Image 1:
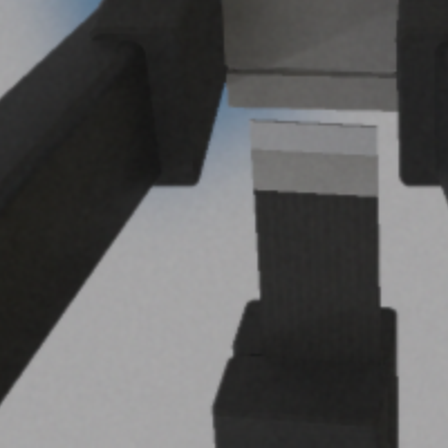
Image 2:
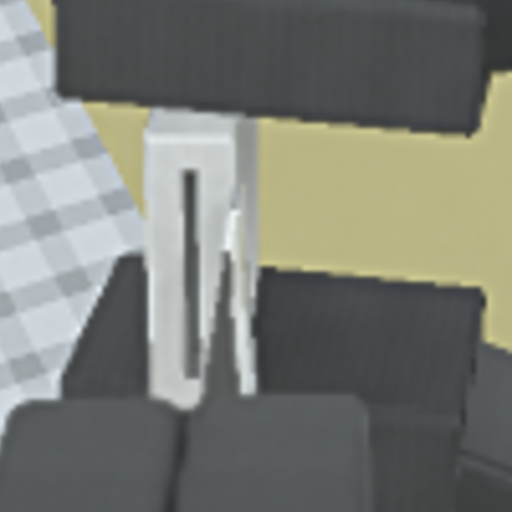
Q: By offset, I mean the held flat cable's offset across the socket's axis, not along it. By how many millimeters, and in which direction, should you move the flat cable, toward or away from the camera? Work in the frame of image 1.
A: 3.7 mm away from the camera
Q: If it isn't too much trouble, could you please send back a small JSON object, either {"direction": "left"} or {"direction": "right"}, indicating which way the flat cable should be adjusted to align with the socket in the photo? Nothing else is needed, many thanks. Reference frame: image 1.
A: {"direction": "right"}
